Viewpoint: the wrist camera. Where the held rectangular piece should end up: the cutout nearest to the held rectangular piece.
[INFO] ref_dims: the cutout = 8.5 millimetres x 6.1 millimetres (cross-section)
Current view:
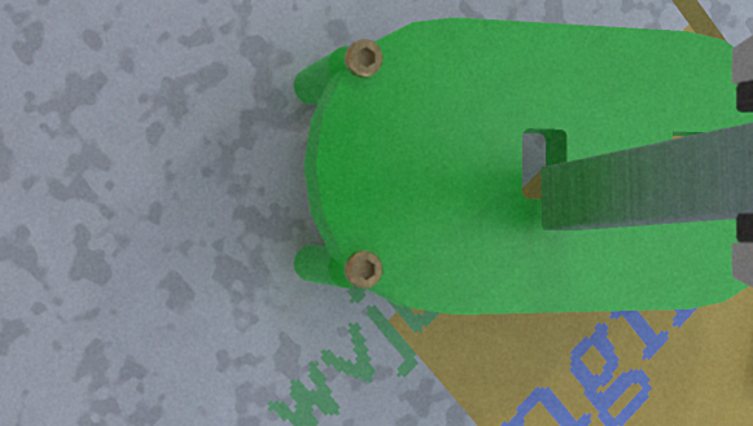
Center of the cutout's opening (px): [544, 163]
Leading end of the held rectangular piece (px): [559, 198]
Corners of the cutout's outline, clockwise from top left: [522, 128], [567, 129], [567, 199], [522, 198]
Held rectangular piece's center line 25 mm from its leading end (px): [731, 174]
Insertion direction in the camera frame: [-0.21, 0.00, 0.98]
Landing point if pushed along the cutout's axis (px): [545, 199]
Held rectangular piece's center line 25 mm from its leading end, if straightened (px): [744, 187]
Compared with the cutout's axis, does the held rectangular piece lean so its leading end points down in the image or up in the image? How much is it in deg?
Down, 3°
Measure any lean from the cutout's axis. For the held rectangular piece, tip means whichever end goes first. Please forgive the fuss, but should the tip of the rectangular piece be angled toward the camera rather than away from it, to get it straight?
Yes
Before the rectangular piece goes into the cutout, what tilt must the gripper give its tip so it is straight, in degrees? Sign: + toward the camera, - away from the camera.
+3°
